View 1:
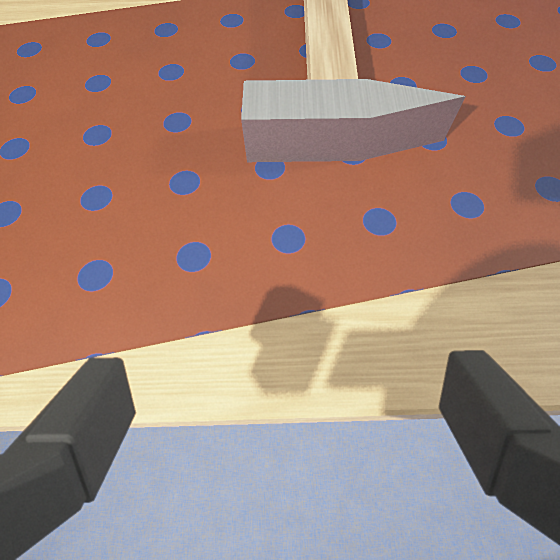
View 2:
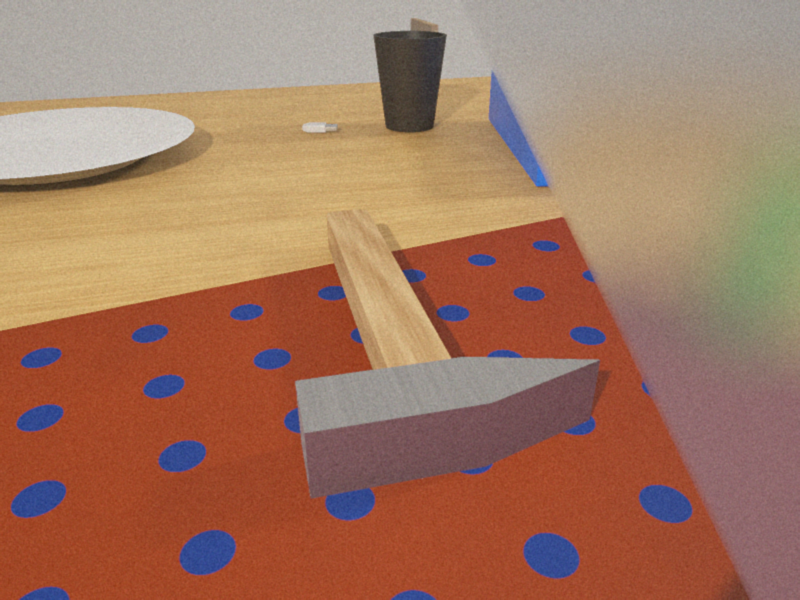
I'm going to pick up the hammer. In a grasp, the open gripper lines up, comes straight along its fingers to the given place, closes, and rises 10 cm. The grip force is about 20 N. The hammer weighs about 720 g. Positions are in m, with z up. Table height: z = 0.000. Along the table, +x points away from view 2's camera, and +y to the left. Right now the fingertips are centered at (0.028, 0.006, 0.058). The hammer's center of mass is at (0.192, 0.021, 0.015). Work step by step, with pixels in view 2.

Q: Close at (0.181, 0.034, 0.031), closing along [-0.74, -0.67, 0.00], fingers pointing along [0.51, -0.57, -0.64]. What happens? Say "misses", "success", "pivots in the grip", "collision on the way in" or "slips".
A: Open fingertips: (316, 337) and (474, 445)
Their height above the table: 0.031 m
Way in: clear.
The fingers overlap it by 0.009 m from their tips.
They meet a corner or a slope.
That's too steep for friction to hold.
Answer: slips
